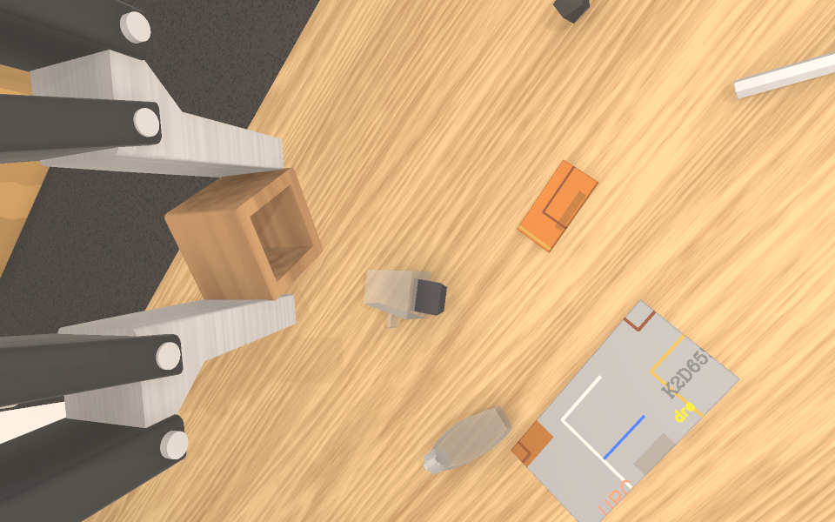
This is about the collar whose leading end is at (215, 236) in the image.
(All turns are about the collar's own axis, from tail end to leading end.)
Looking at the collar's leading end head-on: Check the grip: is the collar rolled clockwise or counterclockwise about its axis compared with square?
Clockwise
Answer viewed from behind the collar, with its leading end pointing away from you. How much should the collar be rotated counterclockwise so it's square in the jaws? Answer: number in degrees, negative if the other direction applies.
-26
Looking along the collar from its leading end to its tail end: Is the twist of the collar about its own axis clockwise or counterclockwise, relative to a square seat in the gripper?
Clockwise
